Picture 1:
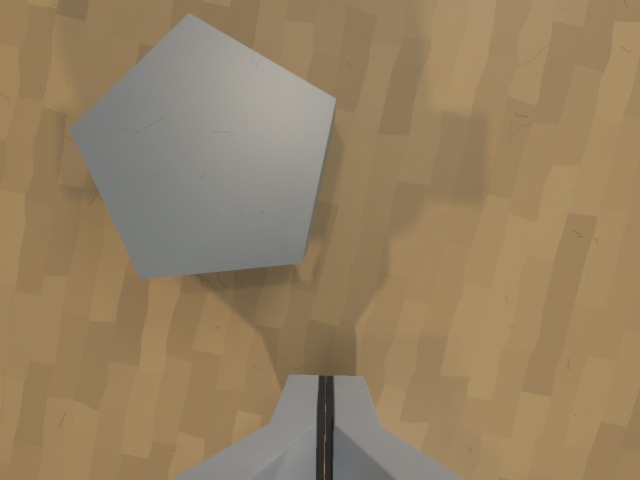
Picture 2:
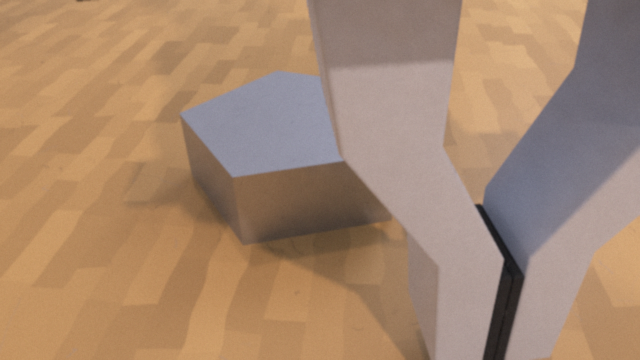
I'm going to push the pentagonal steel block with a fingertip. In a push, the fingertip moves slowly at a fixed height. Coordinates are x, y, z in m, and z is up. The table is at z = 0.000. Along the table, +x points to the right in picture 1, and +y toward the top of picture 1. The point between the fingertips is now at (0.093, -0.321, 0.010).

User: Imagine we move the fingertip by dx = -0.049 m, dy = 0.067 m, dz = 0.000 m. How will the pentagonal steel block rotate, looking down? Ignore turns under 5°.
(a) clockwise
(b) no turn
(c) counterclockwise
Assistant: a
